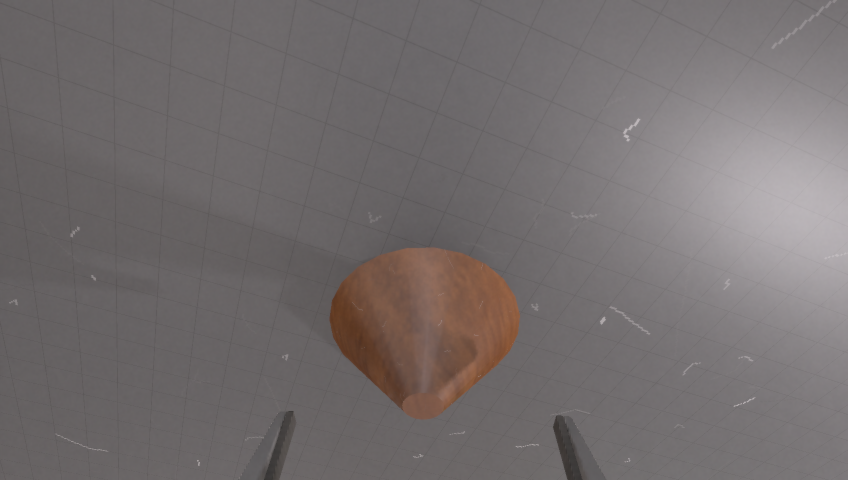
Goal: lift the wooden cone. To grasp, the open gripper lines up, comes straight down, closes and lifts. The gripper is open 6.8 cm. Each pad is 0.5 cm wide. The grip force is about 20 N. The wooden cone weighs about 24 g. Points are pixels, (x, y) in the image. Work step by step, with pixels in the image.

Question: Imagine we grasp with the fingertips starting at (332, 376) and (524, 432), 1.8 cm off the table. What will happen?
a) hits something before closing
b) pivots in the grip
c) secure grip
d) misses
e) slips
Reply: Way in: clear.
The fingers overlap it by 0.5 cm from their tips.
They meet a corner or a slope.
That's too steep for friction to hold.
Answer: e
